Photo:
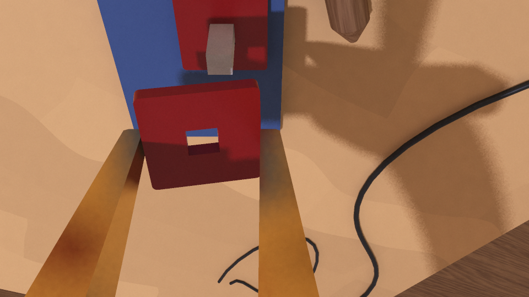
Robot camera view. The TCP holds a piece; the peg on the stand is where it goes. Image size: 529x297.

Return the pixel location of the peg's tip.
(219, 65)
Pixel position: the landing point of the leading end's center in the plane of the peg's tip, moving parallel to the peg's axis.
(210, 59)
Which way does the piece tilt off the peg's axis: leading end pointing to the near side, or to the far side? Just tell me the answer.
Far side
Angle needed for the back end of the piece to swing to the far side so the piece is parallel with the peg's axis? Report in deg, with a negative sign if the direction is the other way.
9
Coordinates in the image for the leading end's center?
(201, 132)
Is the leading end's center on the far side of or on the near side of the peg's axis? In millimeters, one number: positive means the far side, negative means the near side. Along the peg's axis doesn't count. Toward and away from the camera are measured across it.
-2.5
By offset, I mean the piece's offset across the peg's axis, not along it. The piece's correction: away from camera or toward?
Away from the camera.
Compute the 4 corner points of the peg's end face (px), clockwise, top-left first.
(205, 54), (231, 54), (232, 74), (207, 74)
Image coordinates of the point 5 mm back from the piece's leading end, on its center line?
(202, 140)
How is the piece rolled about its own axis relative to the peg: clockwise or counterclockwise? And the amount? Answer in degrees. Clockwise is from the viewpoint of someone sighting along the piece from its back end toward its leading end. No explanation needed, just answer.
0°
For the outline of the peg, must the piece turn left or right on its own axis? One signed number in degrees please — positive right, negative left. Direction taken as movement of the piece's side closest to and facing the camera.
0
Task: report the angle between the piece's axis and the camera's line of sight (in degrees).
38
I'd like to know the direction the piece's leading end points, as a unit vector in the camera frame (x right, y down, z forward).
[-0.16, -0.64, 0.75]
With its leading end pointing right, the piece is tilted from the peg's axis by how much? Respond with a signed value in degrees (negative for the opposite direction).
-8
